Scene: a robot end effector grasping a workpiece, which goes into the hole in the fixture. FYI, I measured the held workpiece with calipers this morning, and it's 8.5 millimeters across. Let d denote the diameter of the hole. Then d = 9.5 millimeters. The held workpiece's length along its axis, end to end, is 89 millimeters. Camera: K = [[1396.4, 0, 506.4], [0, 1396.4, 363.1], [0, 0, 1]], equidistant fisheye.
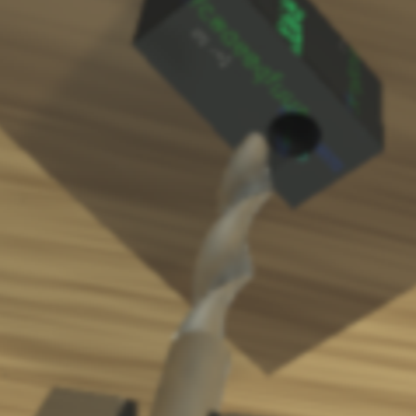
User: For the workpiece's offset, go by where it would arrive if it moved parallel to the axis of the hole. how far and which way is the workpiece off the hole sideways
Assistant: 6.0 mm left
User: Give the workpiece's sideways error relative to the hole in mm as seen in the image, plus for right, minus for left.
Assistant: -6.0 mm
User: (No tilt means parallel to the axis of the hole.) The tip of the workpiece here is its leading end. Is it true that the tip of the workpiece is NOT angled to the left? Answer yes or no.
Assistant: yes
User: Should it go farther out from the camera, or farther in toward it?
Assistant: Farther out from the camera, 5.3 mm.
